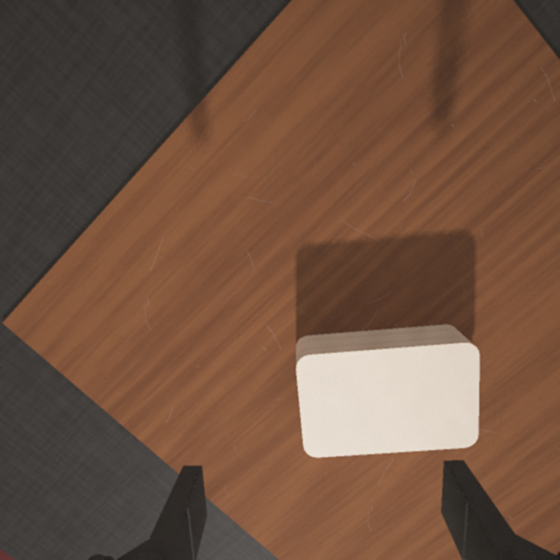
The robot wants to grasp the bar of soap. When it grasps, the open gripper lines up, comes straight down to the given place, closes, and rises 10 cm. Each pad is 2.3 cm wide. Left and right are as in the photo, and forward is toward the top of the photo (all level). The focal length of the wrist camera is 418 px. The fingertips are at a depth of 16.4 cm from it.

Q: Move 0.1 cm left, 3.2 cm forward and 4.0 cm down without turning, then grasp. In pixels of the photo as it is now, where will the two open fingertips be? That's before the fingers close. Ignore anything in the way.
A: (216, 372) and (415, 367)

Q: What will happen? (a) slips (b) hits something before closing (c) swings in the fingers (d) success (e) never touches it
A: e
